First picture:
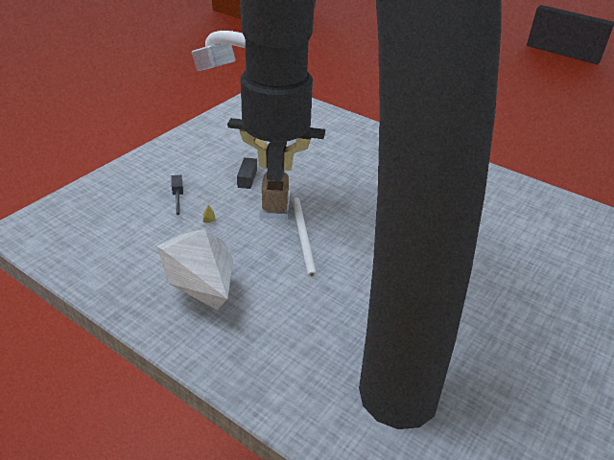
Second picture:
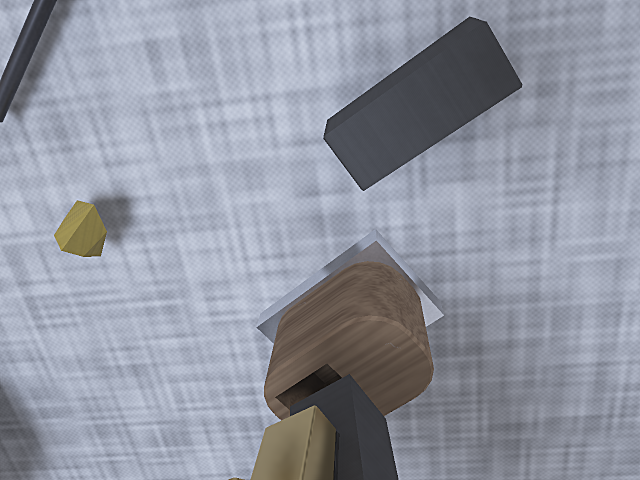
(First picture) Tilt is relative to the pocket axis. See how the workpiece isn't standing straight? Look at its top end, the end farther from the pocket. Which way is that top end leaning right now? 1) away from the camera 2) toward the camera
1
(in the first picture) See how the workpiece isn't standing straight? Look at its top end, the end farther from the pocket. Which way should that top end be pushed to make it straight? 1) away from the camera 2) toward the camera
2
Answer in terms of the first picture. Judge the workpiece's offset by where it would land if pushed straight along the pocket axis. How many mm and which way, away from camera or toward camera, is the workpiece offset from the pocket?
5.8 mm away from the camera.
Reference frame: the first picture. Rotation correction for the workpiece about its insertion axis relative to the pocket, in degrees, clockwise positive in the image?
-8
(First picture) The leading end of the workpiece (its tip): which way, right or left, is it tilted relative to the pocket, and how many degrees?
Left, 3°
